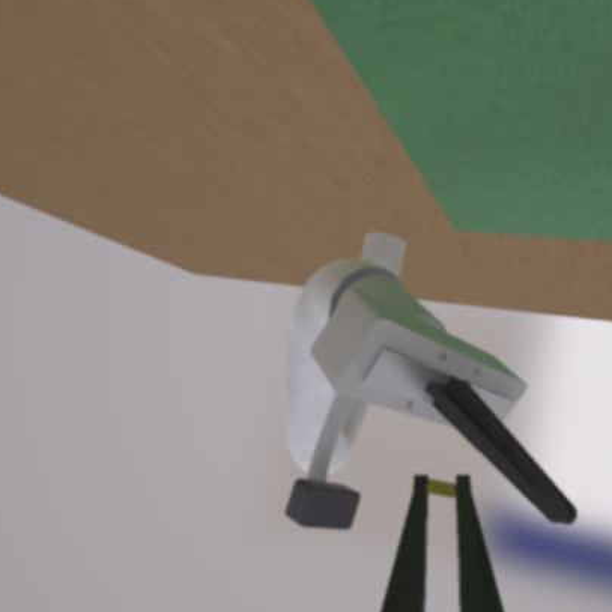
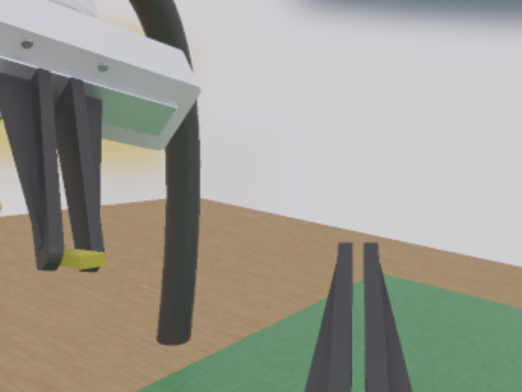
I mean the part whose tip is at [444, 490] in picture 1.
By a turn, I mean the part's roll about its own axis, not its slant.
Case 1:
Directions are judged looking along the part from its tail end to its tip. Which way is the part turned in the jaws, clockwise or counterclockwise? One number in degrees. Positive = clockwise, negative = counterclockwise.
+11
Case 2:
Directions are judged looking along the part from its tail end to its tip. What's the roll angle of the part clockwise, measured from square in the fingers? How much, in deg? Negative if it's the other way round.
+11
